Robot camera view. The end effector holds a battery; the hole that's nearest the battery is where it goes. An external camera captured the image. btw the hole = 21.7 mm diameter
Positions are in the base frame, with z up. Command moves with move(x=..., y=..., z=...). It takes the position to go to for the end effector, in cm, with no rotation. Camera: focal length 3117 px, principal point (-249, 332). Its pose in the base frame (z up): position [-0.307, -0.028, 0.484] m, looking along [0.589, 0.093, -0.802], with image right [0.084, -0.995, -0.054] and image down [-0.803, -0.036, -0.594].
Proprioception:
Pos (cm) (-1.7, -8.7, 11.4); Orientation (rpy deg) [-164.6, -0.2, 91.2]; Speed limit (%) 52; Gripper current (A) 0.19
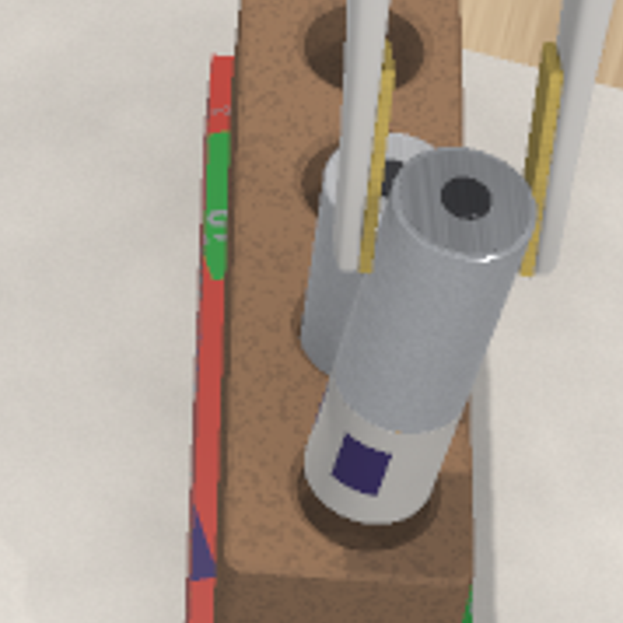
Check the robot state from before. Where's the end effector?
(-1.7, -8.7, 11.4)
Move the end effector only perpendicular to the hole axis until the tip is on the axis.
move(x=-1.7, y=-8.7, z=11.4)
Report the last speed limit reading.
52%
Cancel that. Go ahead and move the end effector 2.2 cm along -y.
move(x=-1.7, y=-10.9, z=11.4)
